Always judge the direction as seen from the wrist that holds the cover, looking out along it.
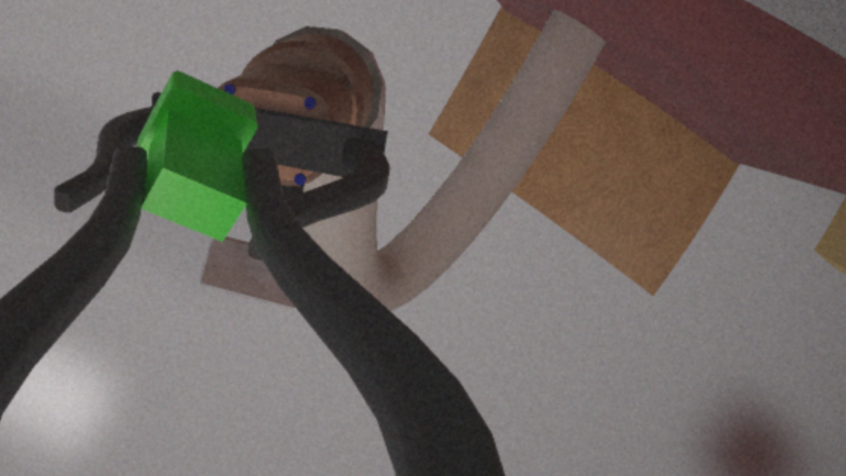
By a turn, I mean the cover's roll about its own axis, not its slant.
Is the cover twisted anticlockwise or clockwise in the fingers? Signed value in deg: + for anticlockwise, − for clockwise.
-25
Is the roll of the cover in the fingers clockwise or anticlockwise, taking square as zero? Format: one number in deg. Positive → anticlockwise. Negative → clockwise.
-25
